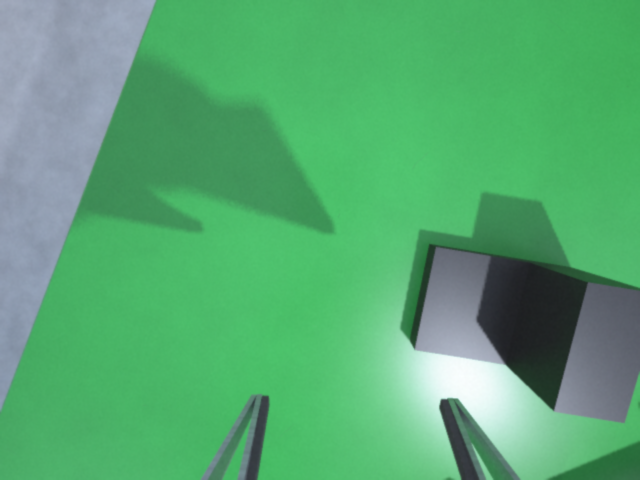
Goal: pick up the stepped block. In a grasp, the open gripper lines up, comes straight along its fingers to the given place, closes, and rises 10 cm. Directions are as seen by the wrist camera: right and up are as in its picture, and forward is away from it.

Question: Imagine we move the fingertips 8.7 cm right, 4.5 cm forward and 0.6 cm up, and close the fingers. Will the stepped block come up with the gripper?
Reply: Yes.

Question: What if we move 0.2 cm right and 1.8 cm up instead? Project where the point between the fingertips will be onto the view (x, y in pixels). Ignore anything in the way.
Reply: [359, 344]

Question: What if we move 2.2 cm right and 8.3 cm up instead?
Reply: [421, 138]
